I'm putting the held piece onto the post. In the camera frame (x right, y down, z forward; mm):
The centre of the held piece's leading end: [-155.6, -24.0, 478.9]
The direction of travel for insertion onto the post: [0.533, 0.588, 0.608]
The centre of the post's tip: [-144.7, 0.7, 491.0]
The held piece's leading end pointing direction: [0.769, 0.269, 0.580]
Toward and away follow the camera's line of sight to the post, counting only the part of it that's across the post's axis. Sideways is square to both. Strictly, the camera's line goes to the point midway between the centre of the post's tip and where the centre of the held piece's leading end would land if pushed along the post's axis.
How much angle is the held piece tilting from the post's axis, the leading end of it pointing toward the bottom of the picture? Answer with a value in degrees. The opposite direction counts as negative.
-23

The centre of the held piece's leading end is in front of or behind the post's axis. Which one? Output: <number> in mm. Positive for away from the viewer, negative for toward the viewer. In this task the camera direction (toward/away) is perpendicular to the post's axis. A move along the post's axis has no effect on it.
4.0

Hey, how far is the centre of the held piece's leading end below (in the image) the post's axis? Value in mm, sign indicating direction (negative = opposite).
-9.5

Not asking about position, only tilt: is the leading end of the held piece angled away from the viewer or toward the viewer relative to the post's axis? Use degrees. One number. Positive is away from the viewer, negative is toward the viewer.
-4
